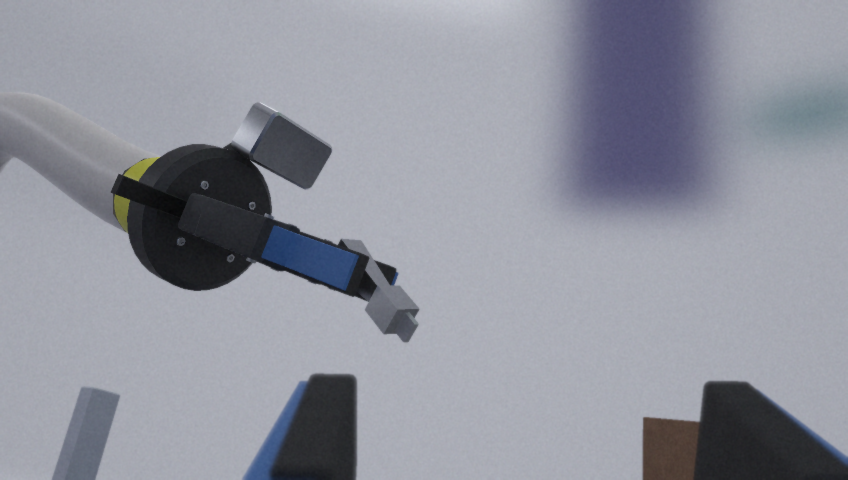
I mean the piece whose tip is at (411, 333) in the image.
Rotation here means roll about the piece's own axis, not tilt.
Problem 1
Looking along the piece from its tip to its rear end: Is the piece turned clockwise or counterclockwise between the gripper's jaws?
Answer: Counterclockwise
